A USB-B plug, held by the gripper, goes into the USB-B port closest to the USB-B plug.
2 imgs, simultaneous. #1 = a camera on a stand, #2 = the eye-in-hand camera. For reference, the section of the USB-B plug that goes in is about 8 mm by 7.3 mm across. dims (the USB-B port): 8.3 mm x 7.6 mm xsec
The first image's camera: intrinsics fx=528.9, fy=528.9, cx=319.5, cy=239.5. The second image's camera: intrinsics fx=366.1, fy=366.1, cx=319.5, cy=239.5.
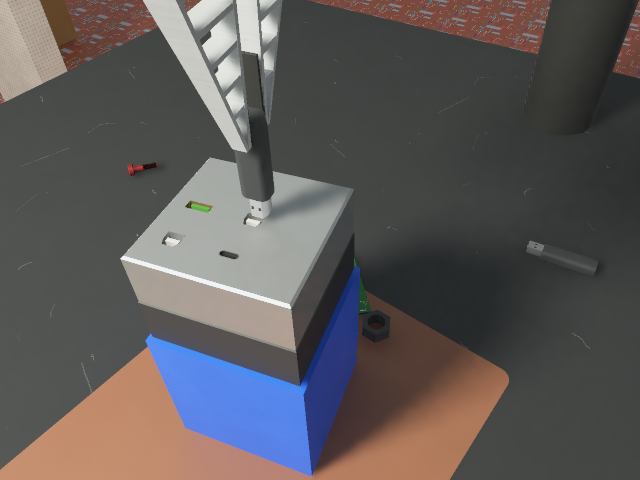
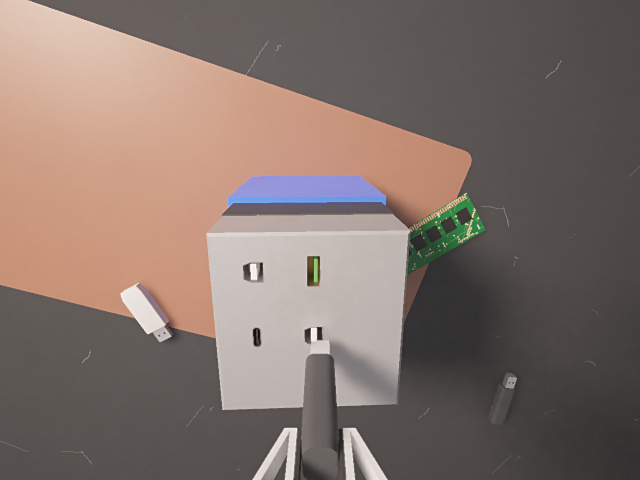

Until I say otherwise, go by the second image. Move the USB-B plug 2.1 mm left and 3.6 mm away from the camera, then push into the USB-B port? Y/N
No. That move goes the wrong way. Swing the USB-B plug's tail end 2.6° right, pivoting on its leading end. Shift the USB-B plug 2.1 mm left and 3.6 mm towards the camera. Then guide it straight in.
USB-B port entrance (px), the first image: (253, 220)
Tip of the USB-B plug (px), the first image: (261, 212)
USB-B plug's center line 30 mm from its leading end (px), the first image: (253, 160)
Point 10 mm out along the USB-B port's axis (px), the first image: (250, 203)
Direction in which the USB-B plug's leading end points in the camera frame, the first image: [0.02, 0.67, 0.74]
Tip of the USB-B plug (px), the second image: (320, 348)
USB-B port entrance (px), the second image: (313, 335)
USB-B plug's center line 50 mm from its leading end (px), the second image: (320, 457)
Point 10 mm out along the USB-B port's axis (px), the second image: (314, 349)
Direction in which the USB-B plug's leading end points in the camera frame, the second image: [0.00, -0.31, 0.95]
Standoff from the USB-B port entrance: 3.9 mm
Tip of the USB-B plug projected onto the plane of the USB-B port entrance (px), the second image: (319, 343)
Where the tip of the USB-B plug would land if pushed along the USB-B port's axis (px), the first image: (262, 218)
